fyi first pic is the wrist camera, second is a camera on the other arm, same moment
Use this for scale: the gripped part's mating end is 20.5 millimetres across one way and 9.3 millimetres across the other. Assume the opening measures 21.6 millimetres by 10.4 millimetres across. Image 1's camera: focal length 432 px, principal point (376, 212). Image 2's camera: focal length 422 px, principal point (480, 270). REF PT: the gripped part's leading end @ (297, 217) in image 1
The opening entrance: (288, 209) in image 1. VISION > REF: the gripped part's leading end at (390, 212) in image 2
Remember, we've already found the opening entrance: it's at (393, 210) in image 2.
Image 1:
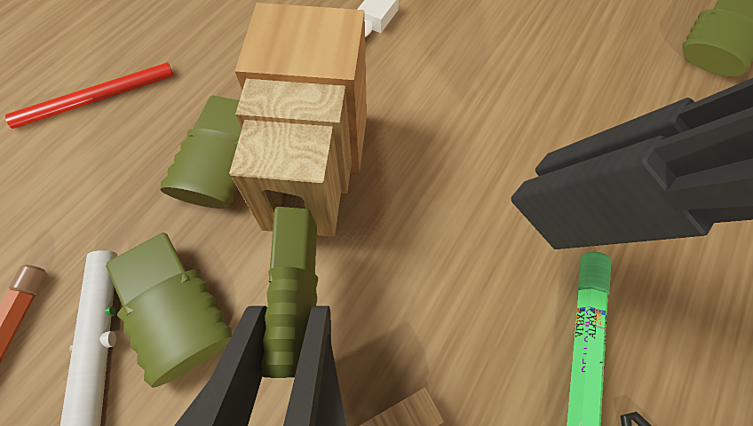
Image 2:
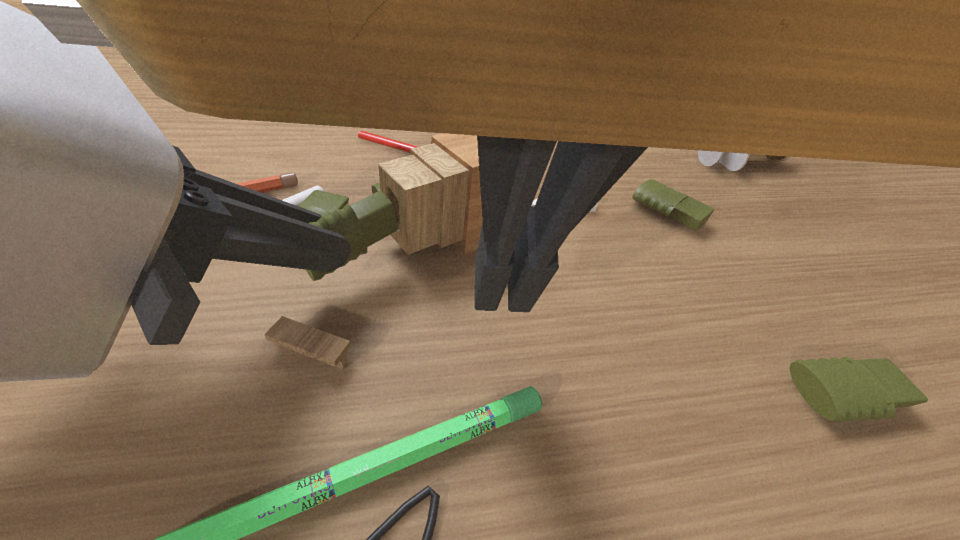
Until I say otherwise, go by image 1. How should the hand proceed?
Swing the gripped part's rear end 7 deg to the left and 6 deg nearer to the camera, pivoting on its tip. Shift the gripped part 3 mm to the left and 3 mm further from the camera. Then push it straight in.
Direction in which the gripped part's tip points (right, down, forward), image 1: [0.00, -0.95, 0.32]
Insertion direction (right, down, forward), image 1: [0.09, -0.89, 0.44]
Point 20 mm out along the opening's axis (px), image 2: (352, 223)
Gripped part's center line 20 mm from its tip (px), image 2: (350, 233)
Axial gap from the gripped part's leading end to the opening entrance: 4 mm
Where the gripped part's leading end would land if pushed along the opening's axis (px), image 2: (397, 210)
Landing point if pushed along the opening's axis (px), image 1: (300, 206)
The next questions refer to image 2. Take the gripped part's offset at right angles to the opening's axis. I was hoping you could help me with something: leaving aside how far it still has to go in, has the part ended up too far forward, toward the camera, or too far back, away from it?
forward
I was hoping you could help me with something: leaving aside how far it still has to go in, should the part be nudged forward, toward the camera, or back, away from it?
back
